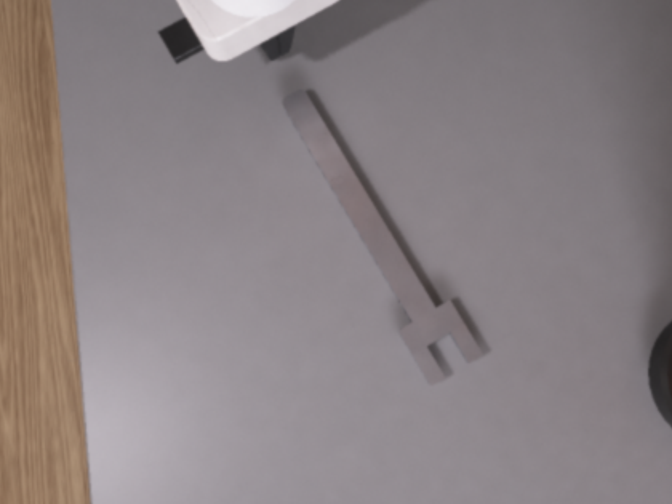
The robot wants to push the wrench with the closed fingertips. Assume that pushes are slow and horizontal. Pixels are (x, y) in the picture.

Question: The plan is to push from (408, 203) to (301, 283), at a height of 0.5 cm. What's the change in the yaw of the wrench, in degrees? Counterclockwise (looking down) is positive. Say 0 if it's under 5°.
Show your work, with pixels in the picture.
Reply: In the picture, it goes mostly left.
The center of mass is at (379, 242).
The push's line passes above the center of mass.
Pushing left, above the center of mass, turns it counterclockwise.
Answer: 37
